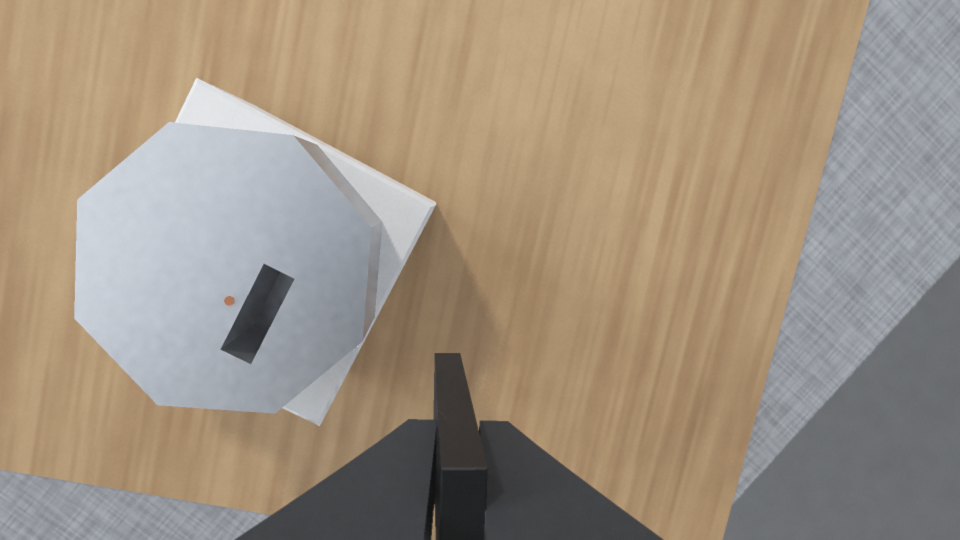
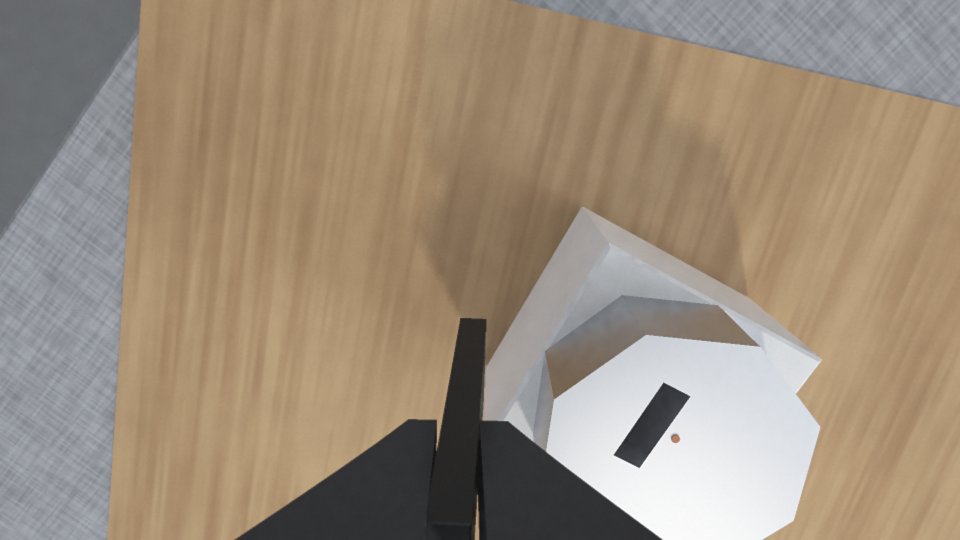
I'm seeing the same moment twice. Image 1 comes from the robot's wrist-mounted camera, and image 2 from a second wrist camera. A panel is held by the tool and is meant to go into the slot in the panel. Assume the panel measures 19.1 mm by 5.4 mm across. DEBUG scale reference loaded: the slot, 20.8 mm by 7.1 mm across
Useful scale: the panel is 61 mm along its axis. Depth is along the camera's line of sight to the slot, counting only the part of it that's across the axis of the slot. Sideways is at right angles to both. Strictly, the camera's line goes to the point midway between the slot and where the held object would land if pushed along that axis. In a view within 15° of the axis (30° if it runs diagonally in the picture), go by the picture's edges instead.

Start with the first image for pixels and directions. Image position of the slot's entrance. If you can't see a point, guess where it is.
(257,314)
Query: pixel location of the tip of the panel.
(446,397)
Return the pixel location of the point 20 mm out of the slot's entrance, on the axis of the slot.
(225,335)
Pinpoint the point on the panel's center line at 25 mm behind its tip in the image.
(451,439)
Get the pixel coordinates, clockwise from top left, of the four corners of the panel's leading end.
(434,352), (460,353), (458,441), (432,441)
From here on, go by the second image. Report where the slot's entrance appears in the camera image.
(651,426)
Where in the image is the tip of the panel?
(472,360)
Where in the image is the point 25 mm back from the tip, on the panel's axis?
(465,425)
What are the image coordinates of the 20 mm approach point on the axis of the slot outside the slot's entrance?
(676,480)
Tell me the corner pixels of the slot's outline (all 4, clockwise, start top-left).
(663,382), (690,396), (639,468), (613,455)
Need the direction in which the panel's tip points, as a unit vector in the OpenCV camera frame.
[0.04, -0.31, 0.95]
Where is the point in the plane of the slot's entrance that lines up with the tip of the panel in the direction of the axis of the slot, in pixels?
(473,351)
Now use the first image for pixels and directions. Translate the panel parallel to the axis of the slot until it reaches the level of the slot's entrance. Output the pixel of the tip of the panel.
(446,390)
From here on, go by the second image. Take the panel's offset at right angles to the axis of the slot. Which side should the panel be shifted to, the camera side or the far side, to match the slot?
The far side, 26.5 mm.
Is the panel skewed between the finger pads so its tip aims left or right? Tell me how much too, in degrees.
3° right
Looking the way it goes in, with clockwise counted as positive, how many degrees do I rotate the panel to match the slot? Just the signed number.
+27
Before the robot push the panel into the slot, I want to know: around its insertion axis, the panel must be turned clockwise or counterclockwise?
Clockwise
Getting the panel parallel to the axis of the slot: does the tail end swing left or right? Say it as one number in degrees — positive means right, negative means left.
1
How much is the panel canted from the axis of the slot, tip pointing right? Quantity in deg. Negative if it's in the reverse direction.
1
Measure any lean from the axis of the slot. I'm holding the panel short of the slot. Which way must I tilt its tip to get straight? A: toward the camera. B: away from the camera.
B
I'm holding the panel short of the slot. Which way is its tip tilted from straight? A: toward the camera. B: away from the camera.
A
